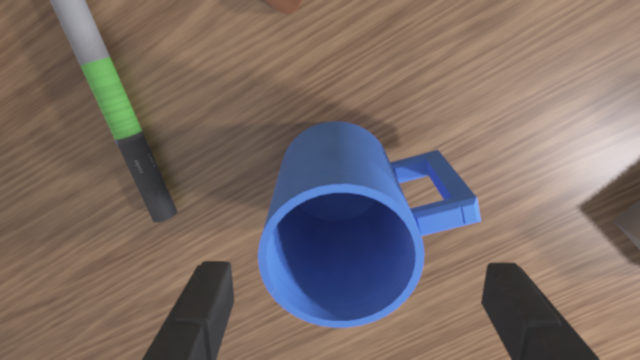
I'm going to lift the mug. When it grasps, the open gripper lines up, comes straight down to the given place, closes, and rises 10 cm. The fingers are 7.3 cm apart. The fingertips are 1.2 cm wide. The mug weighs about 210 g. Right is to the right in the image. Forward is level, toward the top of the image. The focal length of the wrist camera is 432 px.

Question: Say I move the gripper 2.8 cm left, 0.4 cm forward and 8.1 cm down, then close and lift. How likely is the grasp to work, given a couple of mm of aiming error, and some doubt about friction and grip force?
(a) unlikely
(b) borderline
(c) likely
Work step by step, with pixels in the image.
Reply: Open fingertips: [206, 173] and [364, 174]
Their height above the table: 7.0 cm
Way in: a finger hits the mug at [391, 197].
Answer: a
